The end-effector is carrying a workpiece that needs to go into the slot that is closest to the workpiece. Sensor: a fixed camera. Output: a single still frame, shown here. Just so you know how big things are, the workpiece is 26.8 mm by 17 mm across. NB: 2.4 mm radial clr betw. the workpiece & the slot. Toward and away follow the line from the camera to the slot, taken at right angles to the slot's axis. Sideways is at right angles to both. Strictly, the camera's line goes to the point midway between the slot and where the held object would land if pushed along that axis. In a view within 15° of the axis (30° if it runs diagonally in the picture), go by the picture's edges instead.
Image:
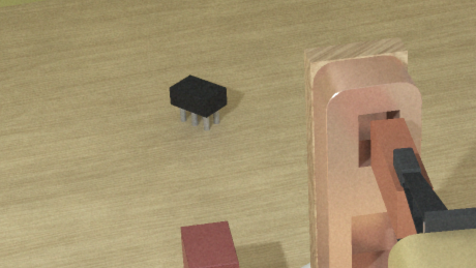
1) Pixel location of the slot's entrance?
(379, 138)
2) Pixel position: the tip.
(387, 141)
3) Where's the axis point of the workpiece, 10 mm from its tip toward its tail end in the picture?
(391, 151)
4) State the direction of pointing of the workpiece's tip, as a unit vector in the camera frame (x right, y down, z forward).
[-0.07, -0.46, 0.89]
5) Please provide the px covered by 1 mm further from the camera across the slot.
1.6
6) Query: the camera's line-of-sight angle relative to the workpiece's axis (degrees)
33 deg
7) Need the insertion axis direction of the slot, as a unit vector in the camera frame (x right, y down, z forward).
[-0.13, -0.45, 0.88]
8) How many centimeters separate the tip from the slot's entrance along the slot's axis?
0.46 cm
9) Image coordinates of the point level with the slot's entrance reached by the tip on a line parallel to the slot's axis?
(384, 137)
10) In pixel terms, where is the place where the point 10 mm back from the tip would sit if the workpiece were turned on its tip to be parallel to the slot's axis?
(392, 151)
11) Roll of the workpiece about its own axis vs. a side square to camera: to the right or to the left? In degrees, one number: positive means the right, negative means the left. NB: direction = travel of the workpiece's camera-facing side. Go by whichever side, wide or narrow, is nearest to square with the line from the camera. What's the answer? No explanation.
18
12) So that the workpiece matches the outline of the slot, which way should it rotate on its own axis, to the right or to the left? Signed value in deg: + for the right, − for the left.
0
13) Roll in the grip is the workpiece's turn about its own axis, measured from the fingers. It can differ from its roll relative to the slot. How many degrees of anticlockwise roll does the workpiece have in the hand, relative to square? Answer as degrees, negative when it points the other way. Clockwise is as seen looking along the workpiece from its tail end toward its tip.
0
